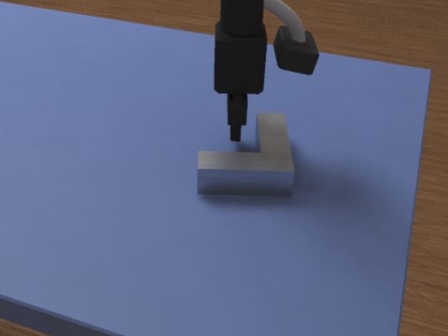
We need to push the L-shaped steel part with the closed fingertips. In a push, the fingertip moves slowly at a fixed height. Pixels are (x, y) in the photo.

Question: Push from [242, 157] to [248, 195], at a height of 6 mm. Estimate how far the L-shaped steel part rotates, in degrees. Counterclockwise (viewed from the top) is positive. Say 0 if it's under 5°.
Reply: 14
